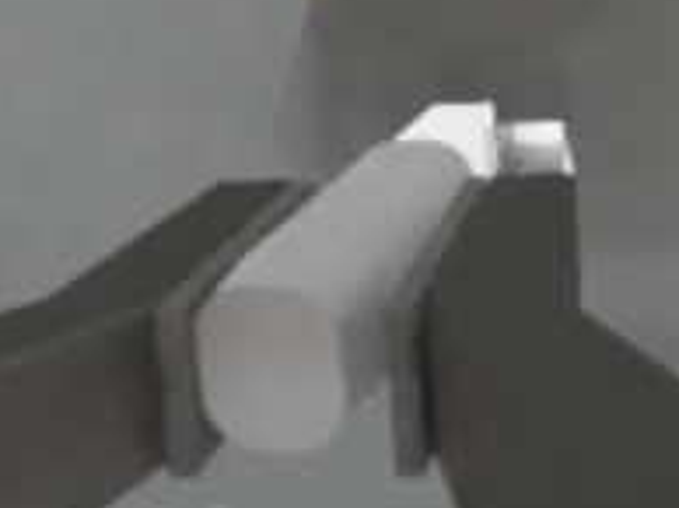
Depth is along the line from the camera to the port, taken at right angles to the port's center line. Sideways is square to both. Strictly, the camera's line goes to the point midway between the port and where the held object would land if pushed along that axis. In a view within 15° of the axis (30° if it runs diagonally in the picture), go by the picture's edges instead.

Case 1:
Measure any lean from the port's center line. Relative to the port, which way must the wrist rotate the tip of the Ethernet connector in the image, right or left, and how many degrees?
Left, 5 degrees

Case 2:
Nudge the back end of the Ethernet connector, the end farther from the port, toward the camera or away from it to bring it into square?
Toward the camera

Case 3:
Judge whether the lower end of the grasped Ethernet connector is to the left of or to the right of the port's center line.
Left
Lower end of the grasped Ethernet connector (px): [469, 155]

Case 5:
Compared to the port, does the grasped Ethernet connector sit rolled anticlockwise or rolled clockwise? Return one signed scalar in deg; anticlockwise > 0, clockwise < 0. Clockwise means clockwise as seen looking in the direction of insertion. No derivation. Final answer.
0

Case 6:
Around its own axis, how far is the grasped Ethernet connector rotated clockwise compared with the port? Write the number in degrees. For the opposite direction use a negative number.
0
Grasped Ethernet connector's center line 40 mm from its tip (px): [309, 326]
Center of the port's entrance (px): [533, 177]
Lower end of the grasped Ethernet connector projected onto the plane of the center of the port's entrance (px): [472, 150]
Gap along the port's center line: 2 mm

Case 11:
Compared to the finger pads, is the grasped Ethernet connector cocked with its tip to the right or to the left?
Right
